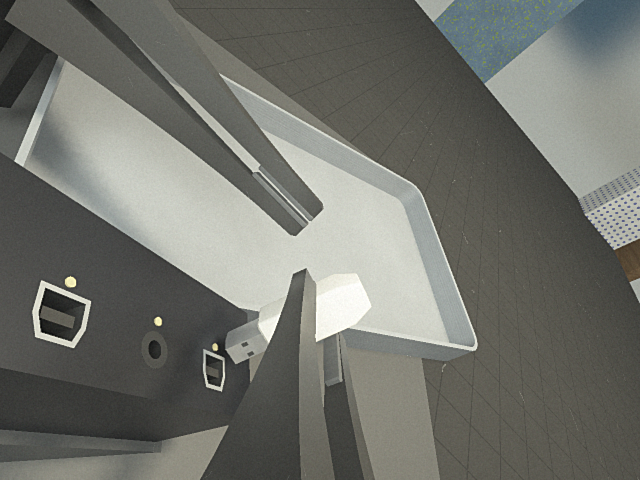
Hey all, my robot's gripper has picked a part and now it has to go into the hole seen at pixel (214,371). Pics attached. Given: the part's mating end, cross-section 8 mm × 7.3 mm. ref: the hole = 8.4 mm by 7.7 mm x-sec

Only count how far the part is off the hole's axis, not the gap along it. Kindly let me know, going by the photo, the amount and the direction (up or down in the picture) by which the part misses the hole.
Up, 4.4 mm

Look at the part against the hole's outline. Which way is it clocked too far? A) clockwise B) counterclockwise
A

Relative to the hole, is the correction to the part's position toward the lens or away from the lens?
Toward the lens

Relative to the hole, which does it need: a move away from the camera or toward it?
toward

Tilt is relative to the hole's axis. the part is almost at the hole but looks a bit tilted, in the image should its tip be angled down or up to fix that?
its tip should be angled up.

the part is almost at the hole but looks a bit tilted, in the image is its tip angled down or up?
its tip is angled down.

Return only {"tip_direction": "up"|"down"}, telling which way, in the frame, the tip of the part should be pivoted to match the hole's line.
{"tip_direction": "up"}

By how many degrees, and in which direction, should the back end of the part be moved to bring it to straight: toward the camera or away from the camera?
6°, toward the camera

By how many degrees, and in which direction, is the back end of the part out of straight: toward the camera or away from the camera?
6°, away from the camera

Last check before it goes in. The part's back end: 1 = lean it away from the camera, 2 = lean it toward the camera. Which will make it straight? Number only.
2
